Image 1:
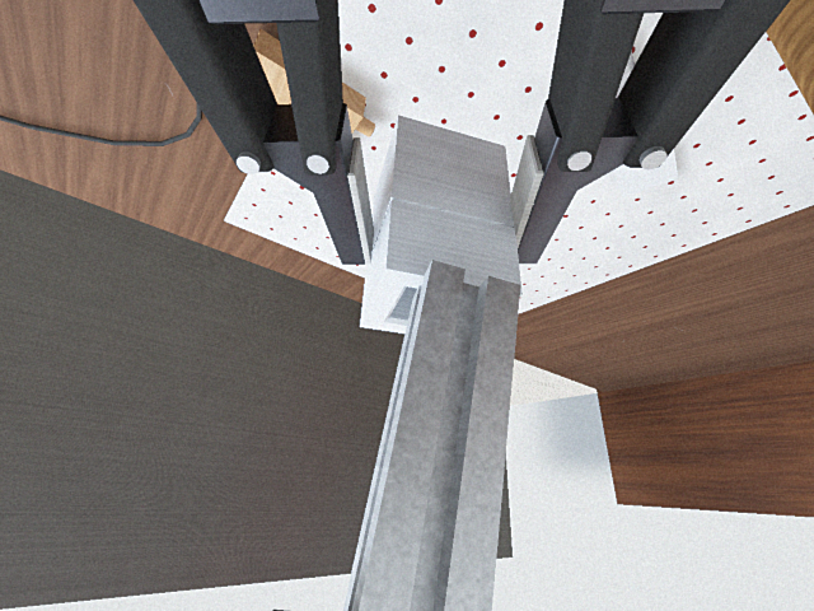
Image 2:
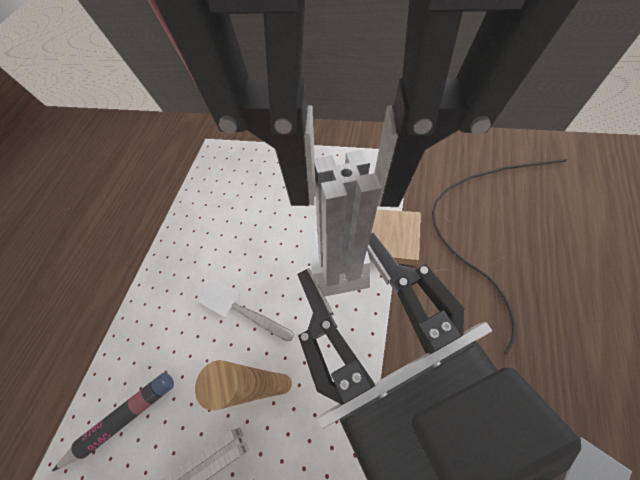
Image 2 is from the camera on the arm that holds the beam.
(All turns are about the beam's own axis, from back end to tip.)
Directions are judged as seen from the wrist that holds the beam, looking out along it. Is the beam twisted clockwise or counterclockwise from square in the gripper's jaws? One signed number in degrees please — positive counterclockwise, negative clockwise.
15
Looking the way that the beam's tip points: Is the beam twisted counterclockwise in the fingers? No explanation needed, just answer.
yes
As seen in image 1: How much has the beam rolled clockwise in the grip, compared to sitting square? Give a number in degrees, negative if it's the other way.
-15
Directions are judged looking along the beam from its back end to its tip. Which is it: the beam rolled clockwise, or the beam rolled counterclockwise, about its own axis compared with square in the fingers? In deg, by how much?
counterclockwise, 15°
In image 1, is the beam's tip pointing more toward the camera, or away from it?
away
